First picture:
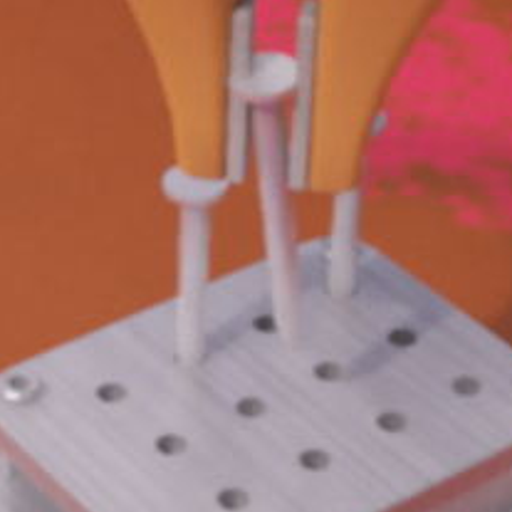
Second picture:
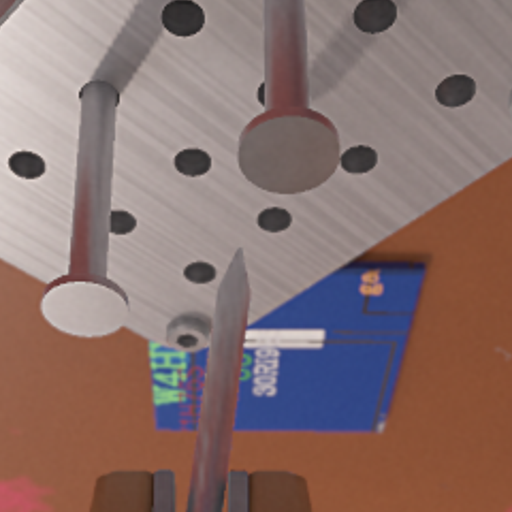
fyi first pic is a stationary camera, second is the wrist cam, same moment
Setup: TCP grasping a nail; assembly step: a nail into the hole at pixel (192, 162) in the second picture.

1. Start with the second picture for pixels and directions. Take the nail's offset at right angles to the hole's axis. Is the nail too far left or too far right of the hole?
right
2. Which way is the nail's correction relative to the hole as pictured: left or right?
Left
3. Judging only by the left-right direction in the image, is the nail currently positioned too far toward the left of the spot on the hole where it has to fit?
No
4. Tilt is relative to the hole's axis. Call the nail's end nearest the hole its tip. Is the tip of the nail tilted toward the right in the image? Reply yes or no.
yes
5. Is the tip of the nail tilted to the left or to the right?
The tip is tilted to the right.
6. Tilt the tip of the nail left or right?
Left
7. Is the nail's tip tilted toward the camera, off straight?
Yes.
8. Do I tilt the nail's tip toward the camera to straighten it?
No.
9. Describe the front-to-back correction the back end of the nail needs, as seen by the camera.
Leaning toward the camera
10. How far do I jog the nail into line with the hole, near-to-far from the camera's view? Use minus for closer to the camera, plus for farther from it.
-1.5 mm
